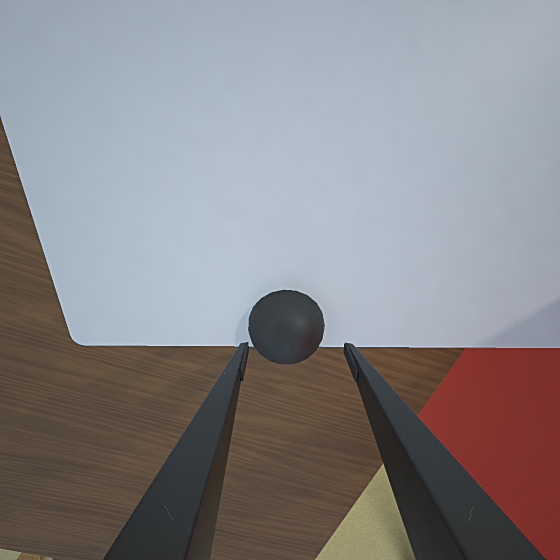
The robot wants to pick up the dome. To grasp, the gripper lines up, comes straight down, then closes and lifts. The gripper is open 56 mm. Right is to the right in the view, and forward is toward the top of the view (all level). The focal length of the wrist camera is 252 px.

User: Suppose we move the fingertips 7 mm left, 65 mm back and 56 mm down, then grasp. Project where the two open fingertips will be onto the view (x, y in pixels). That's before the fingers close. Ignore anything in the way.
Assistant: (251, 371) and (314, 371)

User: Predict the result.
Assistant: The fingers miss it, and close on air.

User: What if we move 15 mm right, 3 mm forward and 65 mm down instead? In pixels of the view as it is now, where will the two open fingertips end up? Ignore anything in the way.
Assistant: (276, 297) and (343, 297)

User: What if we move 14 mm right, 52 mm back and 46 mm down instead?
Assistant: (274, 367) and (342, 367)
